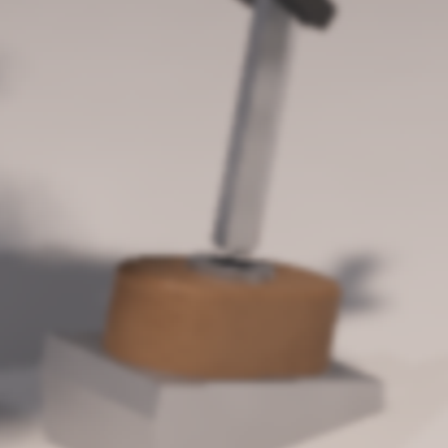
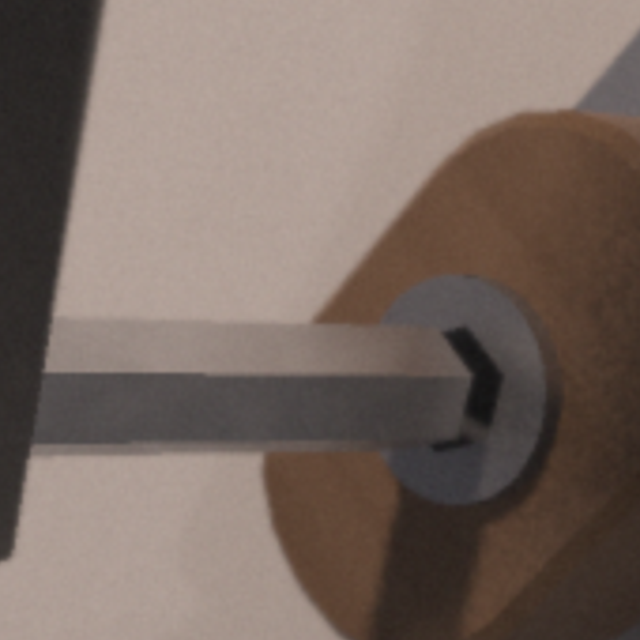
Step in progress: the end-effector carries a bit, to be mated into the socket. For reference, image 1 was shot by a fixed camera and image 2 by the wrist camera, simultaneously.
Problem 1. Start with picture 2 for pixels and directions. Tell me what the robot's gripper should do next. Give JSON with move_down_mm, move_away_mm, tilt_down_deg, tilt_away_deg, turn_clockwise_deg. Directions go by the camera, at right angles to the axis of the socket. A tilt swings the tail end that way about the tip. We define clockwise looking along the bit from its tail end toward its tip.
{"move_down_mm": 0.0, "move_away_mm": 0.0, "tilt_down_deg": 0, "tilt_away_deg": 0, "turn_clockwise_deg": 0}
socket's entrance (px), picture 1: (231, 263)
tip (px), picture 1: (233, 249)
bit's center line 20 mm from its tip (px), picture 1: (256, 123)
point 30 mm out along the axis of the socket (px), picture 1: (265, 73)
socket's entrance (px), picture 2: (450, 389)
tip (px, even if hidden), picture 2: (426, 389)
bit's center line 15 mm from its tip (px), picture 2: (247, 388)
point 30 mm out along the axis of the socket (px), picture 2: (74, 386)
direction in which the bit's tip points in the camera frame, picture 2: [0.82, 0.05, 0.57]
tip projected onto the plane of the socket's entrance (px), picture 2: (450, 389)
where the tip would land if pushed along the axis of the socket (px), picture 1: (231, 263)
